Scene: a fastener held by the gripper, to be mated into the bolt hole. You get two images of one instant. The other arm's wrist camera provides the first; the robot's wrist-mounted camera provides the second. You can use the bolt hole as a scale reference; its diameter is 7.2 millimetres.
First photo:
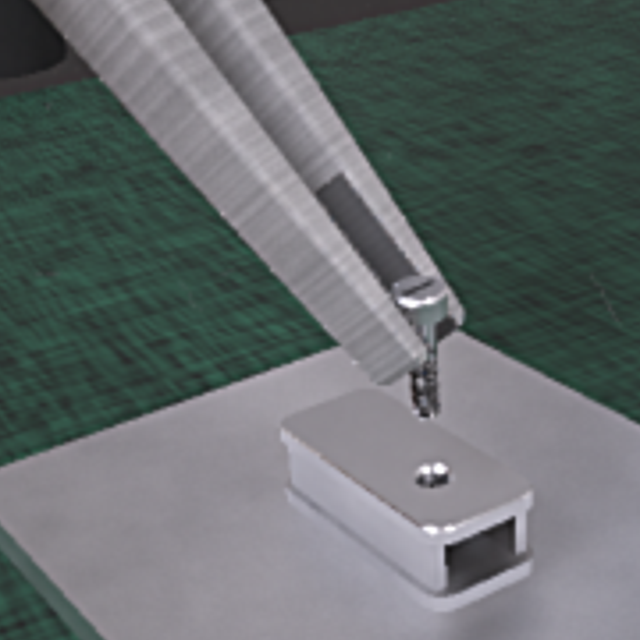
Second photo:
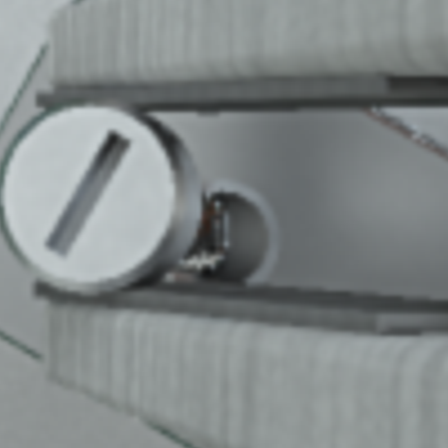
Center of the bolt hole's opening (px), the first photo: (432, 476)
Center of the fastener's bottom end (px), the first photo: (426, 411)
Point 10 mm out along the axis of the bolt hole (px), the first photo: (431, 435)
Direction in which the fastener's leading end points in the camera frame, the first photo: [0.10, 0.78, 0.61]
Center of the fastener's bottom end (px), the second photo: (188, 231)
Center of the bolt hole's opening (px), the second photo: (219, 239)
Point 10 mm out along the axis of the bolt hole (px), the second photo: (197, 242)
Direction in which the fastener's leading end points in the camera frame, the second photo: [0.22, 0.10, 0.97]
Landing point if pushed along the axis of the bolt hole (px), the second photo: (225, 228)
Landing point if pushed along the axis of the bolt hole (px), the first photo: (429, 477)

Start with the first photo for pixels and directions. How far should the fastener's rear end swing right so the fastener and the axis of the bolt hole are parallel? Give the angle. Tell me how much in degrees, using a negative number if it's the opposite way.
1

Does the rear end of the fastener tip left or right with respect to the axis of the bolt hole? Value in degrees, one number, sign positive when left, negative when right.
1

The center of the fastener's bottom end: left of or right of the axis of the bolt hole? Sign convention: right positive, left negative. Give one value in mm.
-0.7

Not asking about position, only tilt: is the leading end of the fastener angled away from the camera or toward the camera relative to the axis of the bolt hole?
Away

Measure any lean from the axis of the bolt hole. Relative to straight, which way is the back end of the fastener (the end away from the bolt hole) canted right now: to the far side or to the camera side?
Camera side

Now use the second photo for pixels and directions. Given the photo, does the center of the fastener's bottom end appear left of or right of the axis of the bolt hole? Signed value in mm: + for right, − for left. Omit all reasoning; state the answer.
0.4
